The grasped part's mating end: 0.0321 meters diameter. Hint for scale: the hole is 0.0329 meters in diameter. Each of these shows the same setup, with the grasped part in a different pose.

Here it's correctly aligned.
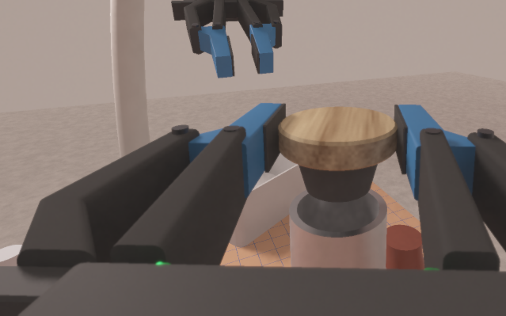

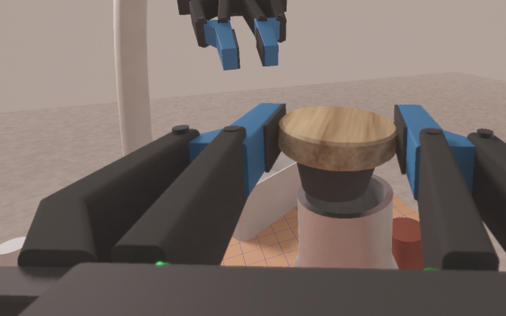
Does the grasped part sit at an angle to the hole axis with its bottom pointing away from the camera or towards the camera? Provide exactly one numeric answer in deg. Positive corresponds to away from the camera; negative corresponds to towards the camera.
0
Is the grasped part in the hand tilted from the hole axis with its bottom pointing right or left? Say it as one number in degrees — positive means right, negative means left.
-4
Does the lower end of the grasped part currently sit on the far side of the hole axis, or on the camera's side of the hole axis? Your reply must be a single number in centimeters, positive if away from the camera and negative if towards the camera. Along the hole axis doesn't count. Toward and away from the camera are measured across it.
-0.35

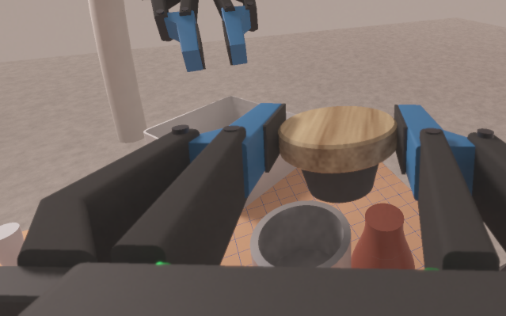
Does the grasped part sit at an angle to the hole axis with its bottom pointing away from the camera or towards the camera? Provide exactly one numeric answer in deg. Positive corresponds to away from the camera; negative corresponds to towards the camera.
-8
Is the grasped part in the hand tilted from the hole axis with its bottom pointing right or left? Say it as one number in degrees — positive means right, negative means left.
+2
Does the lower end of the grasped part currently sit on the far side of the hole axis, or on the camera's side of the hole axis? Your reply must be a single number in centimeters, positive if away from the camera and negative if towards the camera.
+0.63

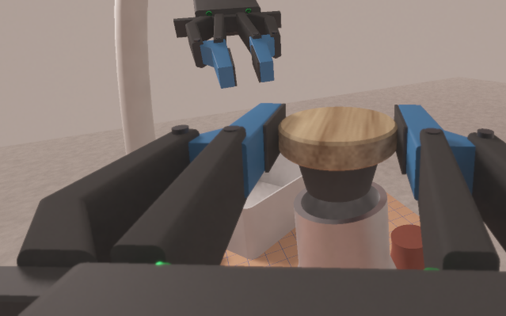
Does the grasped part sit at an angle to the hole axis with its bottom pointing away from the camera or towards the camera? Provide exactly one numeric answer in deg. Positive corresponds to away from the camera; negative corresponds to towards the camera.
+2
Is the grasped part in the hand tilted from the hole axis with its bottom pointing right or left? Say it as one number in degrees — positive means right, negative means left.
-3
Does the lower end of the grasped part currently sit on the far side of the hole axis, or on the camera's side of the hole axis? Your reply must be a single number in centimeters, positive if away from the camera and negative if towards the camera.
-0.63

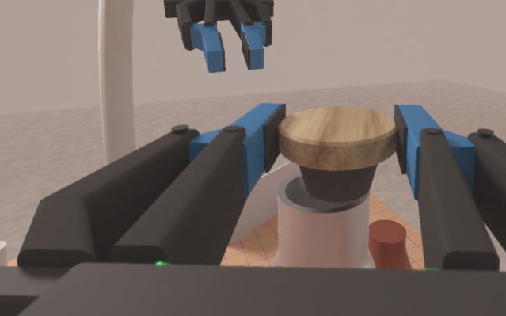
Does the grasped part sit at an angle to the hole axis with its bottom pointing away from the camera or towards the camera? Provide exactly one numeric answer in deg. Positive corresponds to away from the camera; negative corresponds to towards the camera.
+1
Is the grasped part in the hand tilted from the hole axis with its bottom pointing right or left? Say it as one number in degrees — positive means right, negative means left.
+1
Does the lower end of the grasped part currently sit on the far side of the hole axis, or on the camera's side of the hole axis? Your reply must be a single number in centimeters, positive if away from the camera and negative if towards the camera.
-0.95

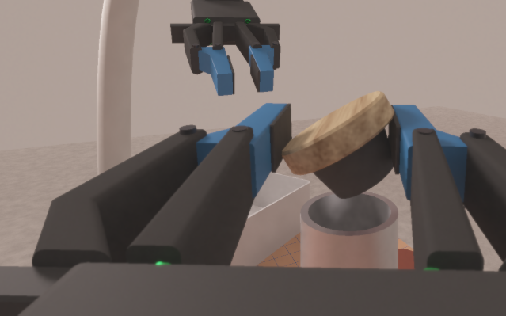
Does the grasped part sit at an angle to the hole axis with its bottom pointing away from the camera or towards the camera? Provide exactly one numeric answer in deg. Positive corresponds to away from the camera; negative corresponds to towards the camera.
0
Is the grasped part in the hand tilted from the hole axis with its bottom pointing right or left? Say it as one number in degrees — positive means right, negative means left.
+30
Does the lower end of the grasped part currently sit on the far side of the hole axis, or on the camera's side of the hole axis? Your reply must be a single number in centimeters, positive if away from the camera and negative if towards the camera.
-0.33
